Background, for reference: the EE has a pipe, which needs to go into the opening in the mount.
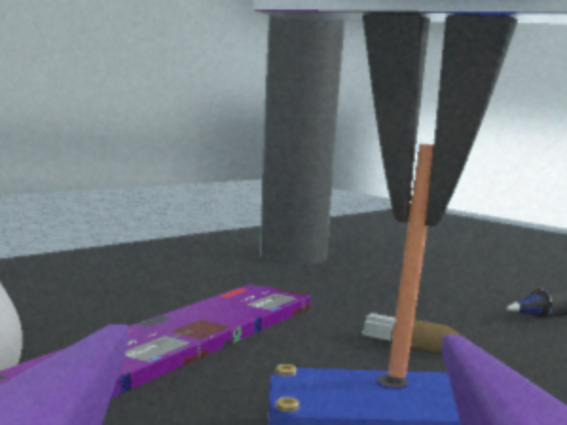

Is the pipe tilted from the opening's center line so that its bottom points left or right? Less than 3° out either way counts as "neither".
neither
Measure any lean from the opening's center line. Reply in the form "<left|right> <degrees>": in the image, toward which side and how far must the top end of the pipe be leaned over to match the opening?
left 2
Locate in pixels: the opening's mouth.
(392, 380)
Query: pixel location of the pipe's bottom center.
(397, 373)
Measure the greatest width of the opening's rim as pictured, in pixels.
20 px
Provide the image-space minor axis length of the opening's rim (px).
8 px
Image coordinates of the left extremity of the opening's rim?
(382, 379)
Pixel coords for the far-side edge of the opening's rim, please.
(393, 376)
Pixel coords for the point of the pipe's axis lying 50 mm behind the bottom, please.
(416, 229)
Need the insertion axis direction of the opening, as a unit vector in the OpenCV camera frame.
[-0.06, 0.95, 0.32]
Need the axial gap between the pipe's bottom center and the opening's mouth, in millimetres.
1.4 mm
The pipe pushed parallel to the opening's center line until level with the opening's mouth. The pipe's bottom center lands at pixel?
(396, 377)
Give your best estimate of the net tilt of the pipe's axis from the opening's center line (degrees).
3°
